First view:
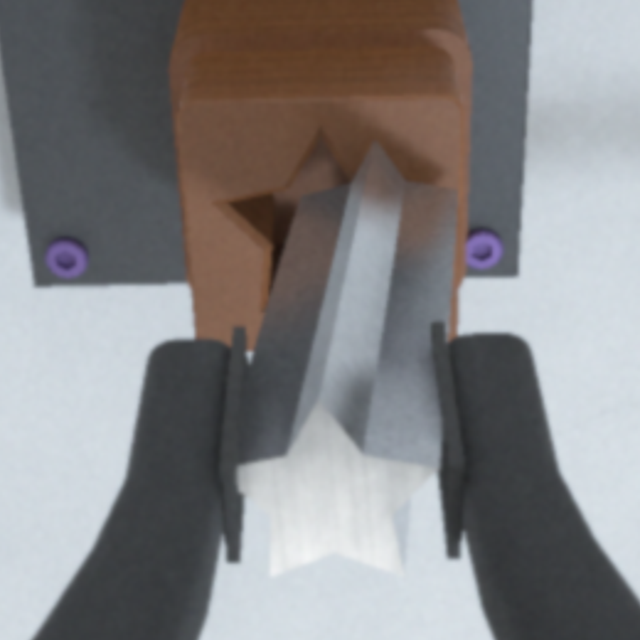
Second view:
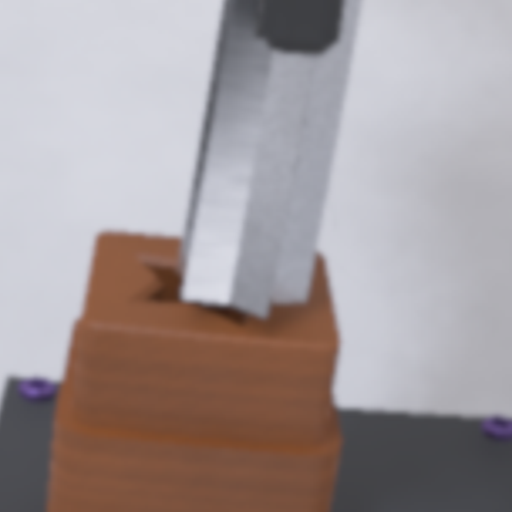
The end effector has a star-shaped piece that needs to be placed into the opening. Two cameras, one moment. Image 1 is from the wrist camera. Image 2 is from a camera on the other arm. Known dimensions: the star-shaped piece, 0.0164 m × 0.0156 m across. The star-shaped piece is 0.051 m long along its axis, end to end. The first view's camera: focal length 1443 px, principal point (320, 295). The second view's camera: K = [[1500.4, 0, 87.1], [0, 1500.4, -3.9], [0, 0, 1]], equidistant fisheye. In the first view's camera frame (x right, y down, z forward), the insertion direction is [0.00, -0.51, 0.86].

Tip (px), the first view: (381, 216)
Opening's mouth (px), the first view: (323, 232)
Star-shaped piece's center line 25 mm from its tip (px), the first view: (360, 329)
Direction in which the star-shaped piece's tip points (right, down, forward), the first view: [0.11, -0.45, 0.88]
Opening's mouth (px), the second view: (211, 283)
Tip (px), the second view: (236, 292)
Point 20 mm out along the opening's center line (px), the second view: (229, 132)
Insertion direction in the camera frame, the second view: [-0.08, 0.97, 0.24]
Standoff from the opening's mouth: 1.9 mm
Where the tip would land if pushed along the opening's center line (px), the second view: (234, 306)
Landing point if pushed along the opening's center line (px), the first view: (380, 207)
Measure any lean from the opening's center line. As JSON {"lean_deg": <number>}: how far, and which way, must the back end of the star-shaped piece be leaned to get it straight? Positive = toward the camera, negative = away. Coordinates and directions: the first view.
{"lean_deg": -4}
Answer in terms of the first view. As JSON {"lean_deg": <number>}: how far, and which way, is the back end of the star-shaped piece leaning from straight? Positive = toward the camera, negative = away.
{"lean_deg": 4}
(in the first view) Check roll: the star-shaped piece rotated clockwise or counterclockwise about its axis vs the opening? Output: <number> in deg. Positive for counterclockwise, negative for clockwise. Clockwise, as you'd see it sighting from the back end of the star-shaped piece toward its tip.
4
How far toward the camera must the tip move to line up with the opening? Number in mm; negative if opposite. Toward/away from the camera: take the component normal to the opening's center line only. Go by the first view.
-2.7
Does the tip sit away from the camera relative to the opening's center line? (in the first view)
No
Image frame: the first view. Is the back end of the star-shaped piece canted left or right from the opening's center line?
Left
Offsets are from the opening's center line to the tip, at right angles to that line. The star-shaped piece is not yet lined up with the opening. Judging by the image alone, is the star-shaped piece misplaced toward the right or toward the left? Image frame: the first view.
Toward the right
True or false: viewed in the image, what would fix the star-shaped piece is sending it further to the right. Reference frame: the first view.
False
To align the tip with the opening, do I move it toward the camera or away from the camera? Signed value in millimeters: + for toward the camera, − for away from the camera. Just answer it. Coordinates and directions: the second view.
-5.9
